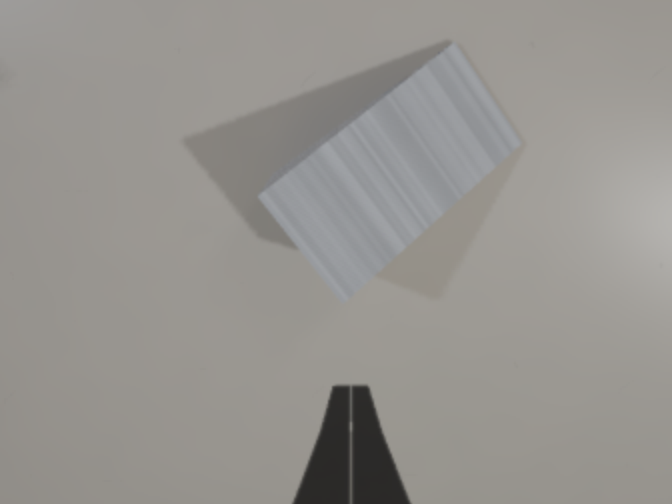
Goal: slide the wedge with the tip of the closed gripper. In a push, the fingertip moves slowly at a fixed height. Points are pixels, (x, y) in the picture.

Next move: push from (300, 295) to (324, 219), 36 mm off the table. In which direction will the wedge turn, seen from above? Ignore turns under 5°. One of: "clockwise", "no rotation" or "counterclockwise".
clockwise
